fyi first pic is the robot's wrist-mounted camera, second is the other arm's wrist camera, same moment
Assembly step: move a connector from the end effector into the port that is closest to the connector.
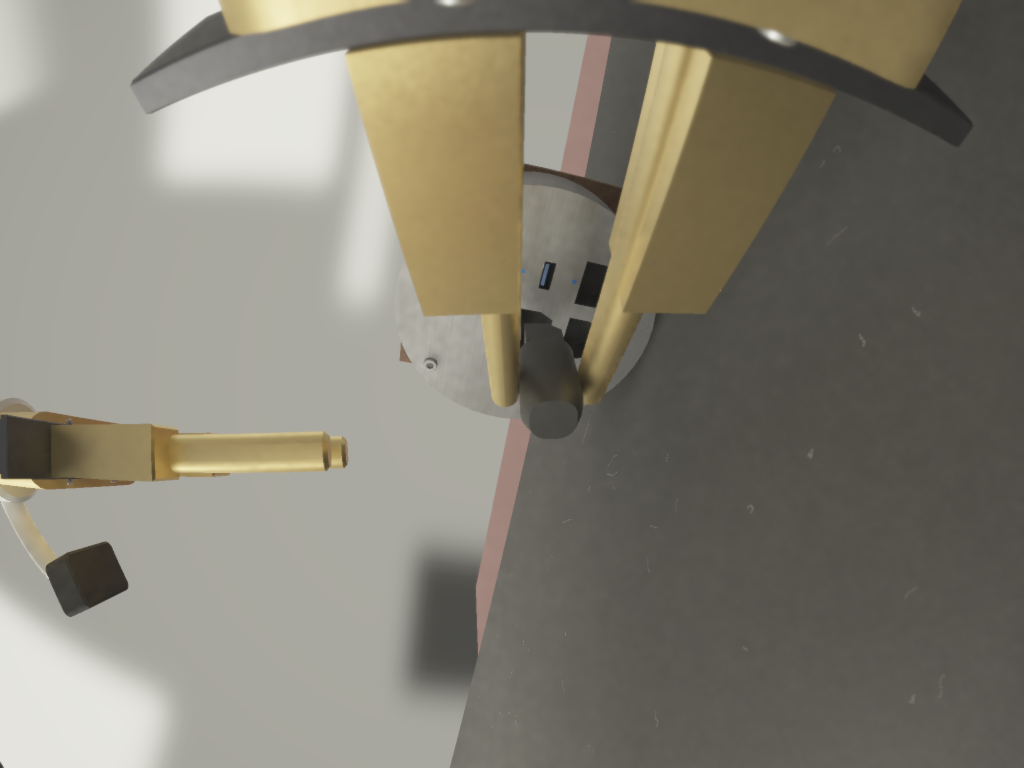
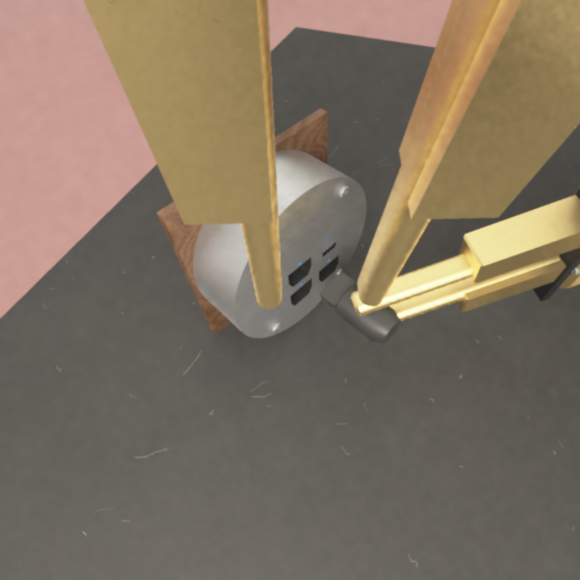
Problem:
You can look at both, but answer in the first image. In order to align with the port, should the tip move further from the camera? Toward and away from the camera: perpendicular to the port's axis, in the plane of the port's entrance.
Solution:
yes
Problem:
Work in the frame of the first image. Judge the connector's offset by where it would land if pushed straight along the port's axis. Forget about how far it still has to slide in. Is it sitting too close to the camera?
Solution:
Yes
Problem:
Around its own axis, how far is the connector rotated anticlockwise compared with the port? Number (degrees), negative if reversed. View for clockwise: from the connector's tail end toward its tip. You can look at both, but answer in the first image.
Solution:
13
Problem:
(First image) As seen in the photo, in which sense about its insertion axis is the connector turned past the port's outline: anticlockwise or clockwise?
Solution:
anticlockwise
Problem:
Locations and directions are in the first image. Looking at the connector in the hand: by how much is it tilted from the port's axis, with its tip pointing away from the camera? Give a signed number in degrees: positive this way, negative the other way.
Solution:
0
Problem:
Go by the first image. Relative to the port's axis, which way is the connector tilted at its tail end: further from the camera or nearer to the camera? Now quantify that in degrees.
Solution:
0°
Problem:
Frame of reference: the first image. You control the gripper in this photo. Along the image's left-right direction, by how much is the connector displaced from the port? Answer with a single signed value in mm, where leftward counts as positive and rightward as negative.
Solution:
-3.6 mm
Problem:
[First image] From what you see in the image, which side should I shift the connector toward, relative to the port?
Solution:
The left
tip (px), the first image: (542, 344)
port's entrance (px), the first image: (532, 331)
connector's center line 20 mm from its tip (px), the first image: (547, 374)
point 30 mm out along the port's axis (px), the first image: (536, 370)
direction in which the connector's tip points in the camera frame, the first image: [-0.02, -0.60, 0.80]
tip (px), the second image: (331, 287)
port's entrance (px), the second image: (300, 273)
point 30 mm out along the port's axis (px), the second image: (336, 301)
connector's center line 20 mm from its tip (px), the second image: (357, 306)
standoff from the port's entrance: 20.6 mm
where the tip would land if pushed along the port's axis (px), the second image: (307, 269)
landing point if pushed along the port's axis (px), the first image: (539, 319)
